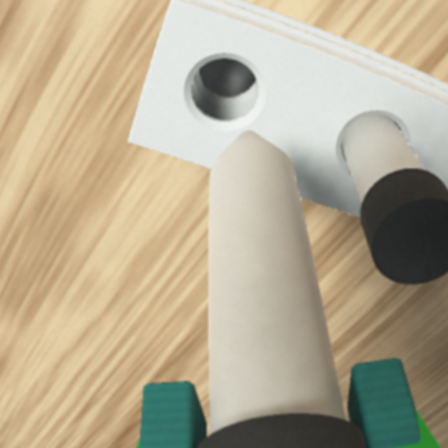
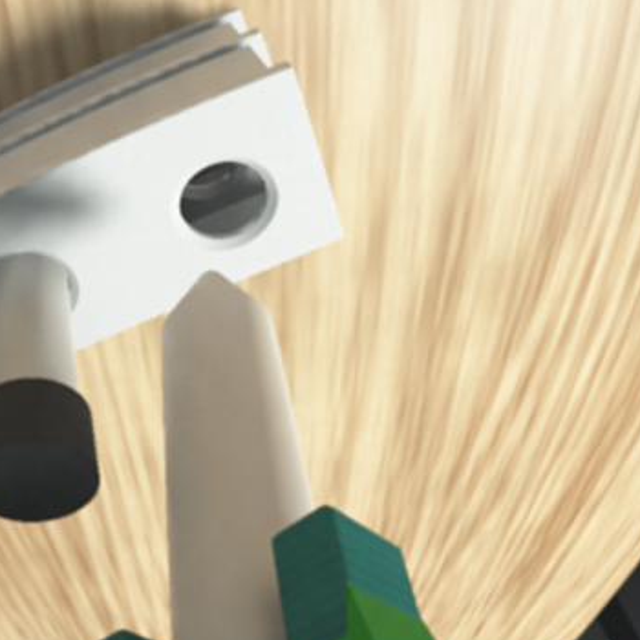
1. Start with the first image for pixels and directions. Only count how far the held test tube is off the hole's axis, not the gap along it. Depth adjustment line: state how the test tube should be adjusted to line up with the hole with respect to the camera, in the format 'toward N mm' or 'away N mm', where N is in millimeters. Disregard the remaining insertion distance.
toward 4 mm
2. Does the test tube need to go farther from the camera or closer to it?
Closer to the camera, by 4 mm.
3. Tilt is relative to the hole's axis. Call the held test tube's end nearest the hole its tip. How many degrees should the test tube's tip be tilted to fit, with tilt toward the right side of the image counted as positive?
4°
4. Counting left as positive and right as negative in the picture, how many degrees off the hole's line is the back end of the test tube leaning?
-4°
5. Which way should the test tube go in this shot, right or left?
It should go left.
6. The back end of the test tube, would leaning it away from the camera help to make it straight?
No
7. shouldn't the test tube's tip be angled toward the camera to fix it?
no
